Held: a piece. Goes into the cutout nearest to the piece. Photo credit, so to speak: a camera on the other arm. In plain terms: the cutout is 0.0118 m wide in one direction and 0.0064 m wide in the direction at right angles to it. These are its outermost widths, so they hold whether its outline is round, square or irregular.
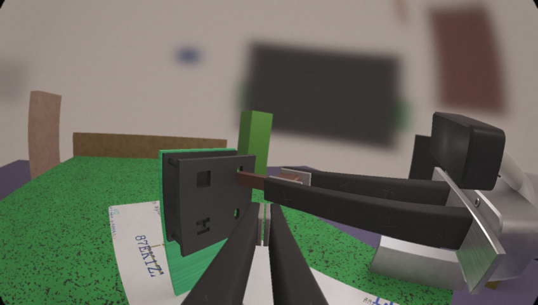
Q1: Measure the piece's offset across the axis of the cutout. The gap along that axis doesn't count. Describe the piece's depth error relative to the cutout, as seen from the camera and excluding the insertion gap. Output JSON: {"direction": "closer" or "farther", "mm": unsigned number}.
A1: {"direction": "closer", "mm": 2.8}
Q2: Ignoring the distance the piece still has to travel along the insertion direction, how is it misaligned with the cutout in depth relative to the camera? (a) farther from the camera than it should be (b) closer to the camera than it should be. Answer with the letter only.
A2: b
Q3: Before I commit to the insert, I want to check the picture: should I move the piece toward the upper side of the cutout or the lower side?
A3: Move it toward the upper side in the picture.
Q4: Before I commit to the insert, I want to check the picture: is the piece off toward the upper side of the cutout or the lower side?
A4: It's off toward the lower side in the picture.
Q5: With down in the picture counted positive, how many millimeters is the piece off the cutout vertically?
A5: 3.8 mm
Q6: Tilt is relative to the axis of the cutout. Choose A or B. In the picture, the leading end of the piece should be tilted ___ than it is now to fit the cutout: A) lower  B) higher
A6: B
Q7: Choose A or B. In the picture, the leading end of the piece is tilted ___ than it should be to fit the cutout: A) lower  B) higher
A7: A
